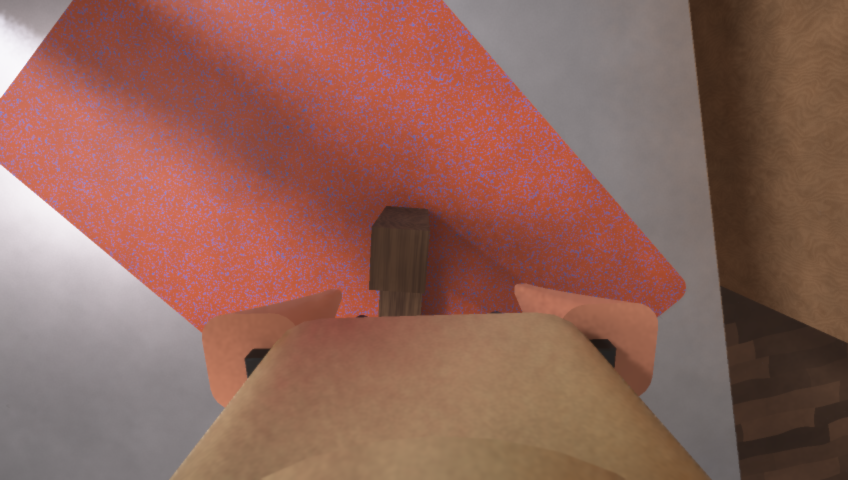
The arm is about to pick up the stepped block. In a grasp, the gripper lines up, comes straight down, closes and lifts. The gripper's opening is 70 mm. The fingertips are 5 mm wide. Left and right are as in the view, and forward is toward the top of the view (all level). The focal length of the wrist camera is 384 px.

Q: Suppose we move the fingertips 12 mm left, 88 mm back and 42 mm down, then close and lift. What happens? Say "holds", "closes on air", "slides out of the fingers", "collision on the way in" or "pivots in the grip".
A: closes on air

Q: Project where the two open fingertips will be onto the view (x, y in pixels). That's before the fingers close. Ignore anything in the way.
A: [343, 414] and [467, 411]

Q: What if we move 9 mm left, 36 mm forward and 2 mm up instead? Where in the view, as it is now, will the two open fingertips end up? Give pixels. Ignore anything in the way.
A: [311, 207] and [496, 201]

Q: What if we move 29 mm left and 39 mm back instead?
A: [278, 379] and [442, 375]

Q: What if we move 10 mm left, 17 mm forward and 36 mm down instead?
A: [334, 235] and [477, 231]

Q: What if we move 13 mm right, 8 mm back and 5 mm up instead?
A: [373, 317] and [550, 312]
